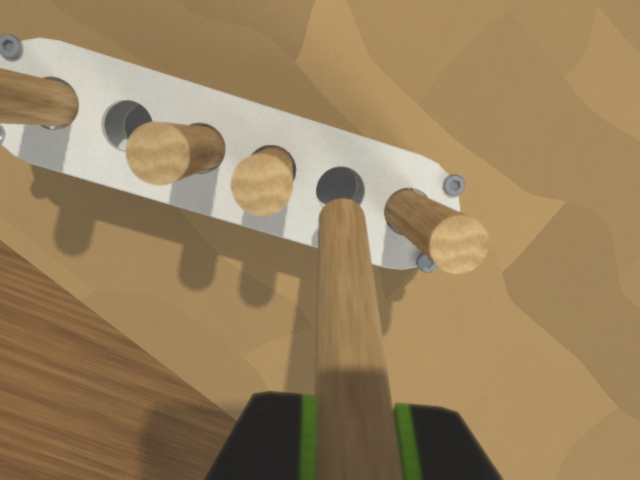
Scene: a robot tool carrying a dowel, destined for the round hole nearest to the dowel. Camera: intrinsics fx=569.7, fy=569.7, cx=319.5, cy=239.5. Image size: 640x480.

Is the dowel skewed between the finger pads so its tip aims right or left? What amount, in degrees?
0°

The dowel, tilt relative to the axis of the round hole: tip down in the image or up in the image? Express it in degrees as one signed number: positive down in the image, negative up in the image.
-18

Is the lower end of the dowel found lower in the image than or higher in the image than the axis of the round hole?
lower
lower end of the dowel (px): [341, 219]
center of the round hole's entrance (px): [340, 191]
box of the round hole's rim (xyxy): [316, 166, 365, 215]
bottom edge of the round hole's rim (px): [340, 215]
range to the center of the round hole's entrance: 16.6 cm

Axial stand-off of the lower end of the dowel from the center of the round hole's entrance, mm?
Unclear from nearly end-on: roughly 5 to 22 mm. A side view would settle it.
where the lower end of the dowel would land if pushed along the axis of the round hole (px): [336, 211]
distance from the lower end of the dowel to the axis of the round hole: 6 mm
